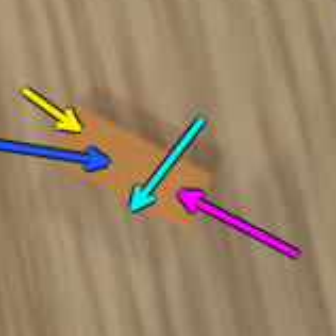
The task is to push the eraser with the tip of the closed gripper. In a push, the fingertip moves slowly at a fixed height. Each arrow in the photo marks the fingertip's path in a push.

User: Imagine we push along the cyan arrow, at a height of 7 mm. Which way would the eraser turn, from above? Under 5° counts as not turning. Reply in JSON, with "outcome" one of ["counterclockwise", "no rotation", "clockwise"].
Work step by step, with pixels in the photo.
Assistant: The push goes from (201, 120) to (134, 206).
In the photo, it goes mostly down.
The center of mass is at (130, 167).
The push's line passes right of the center of mass.
Pushing down, right of the center of mass, turns it clockwise.
Answer: {"outcome": "clockwise"}
